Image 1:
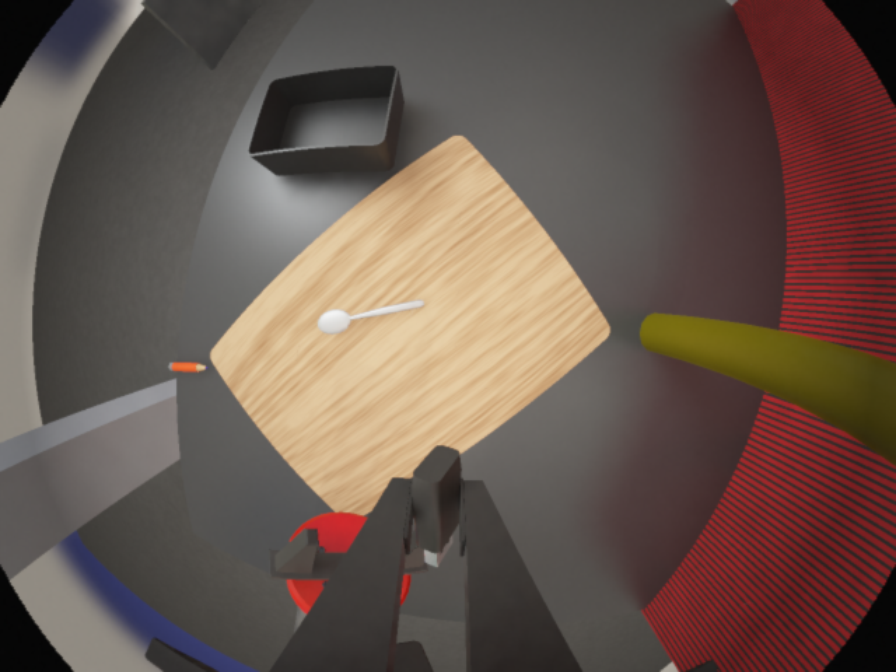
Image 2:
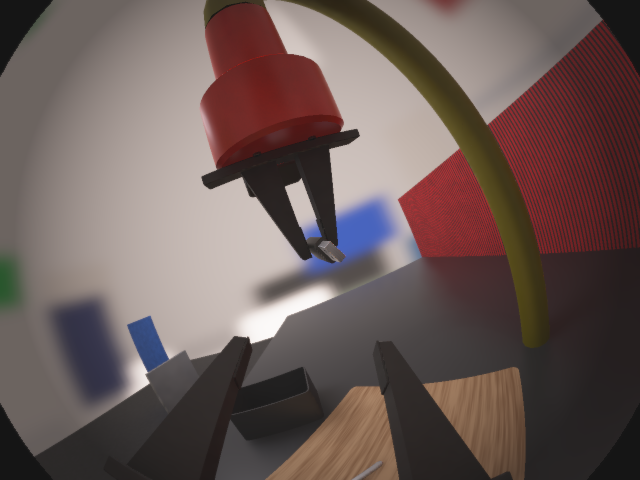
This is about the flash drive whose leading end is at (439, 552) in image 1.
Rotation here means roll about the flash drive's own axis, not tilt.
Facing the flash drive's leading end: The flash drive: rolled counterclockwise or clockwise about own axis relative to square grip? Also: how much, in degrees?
counterclockwise, 26°
